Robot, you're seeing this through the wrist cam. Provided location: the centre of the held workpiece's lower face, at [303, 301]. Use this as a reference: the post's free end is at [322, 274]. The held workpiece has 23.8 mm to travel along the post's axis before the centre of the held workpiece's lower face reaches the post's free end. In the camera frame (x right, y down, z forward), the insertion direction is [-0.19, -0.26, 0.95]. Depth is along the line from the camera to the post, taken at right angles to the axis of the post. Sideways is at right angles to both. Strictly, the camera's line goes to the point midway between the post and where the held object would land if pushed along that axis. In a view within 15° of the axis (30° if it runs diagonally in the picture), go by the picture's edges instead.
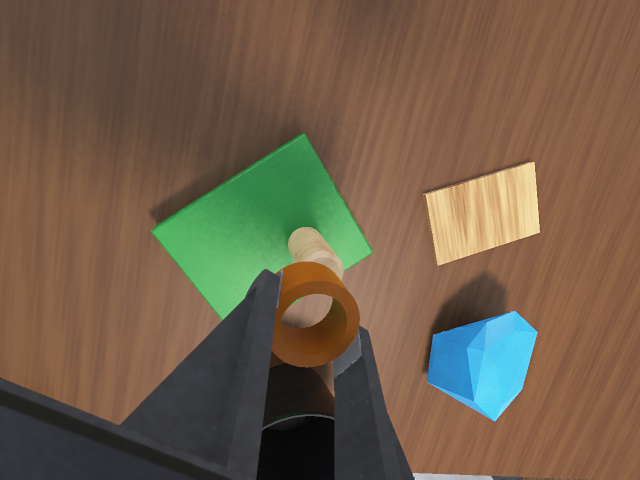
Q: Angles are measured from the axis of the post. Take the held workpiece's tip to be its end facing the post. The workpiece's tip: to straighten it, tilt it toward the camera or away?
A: Away, by 3°.

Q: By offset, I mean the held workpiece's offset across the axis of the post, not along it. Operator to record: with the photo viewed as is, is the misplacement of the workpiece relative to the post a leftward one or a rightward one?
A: Leftward

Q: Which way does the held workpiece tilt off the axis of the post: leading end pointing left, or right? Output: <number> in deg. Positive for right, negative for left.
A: -2

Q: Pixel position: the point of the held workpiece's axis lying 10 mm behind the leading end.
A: [309, 314]

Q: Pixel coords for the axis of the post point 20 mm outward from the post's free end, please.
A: [333, 293]

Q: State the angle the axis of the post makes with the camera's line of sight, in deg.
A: 23°

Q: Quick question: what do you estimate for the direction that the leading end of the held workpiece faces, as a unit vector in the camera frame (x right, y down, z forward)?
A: [-0.24, -0.29, 0.93]

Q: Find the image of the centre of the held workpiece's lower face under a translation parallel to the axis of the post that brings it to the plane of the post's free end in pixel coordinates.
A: [294, 276]
